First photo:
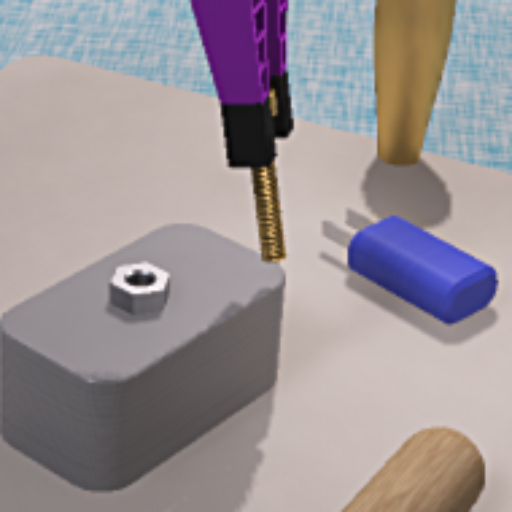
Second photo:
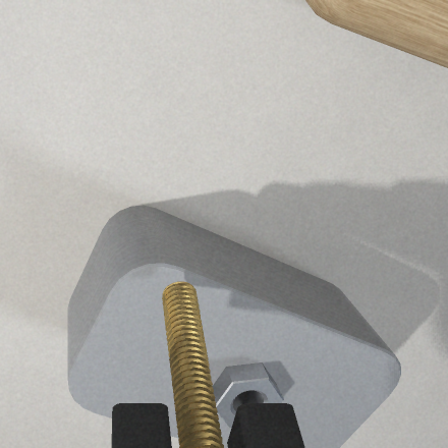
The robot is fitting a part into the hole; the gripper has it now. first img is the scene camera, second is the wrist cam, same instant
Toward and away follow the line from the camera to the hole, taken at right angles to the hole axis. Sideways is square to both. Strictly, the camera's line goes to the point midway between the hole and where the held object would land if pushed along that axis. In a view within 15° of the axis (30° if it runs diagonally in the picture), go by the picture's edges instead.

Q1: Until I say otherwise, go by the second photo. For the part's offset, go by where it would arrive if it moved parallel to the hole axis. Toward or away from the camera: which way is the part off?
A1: Toward the camera
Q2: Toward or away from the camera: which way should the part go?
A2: Away from the camera
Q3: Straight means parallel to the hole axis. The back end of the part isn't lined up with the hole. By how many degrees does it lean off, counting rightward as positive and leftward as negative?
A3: -7°
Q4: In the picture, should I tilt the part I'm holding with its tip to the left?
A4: Yes
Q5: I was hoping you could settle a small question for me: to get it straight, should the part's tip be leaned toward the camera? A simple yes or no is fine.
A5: No
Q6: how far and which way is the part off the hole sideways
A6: 6.3 mm left
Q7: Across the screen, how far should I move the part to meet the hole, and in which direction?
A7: 6.3 mm to the right
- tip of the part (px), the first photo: [274, 258]
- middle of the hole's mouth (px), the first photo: [140, 278]
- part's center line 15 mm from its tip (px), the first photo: [268, 214]
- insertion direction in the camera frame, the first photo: [-0.03, 0.89, 0.45]
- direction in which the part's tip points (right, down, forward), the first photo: [0.14, 0.93, 0.34]
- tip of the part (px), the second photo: [179, 293]
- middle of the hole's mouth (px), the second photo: [249, 404]
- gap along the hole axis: 2.0 mm
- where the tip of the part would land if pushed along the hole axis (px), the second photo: [177, 289]
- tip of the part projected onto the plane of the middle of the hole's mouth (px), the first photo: [273, 263]
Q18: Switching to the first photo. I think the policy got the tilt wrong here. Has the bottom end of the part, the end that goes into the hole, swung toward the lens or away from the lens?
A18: toward
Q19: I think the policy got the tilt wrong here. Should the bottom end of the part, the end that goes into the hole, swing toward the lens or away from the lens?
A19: away
